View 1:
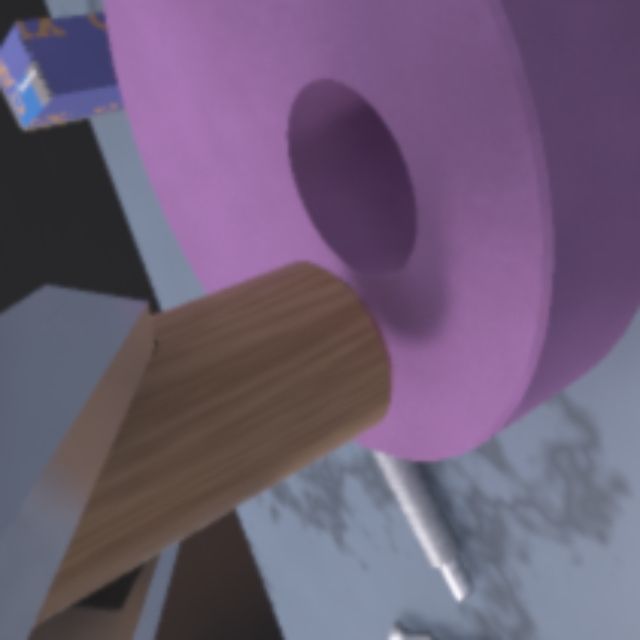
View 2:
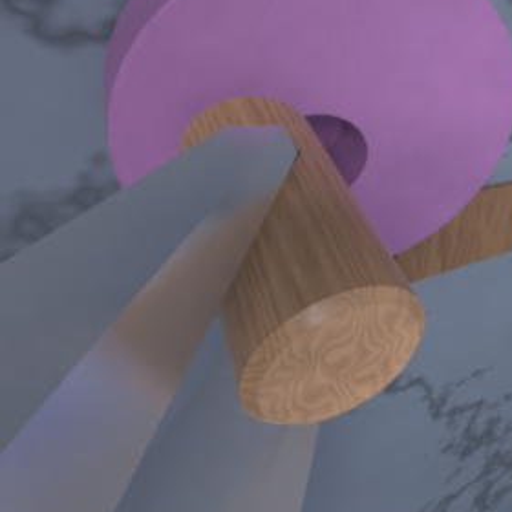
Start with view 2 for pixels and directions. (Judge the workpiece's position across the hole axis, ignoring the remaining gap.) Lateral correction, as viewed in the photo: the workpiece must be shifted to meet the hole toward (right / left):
Right

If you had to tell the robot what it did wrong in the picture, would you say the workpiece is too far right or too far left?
I'd say it's too far left.

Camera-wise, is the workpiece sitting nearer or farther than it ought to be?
nearer
